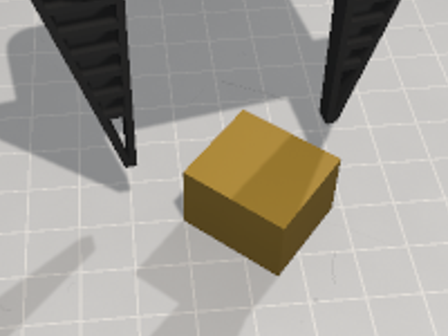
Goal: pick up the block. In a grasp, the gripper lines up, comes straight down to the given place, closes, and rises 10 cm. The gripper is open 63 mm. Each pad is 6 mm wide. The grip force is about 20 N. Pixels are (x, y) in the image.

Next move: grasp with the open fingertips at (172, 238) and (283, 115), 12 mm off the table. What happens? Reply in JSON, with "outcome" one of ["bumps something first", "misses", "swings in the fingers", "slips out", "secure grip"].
{"outcome": "secure grip"}
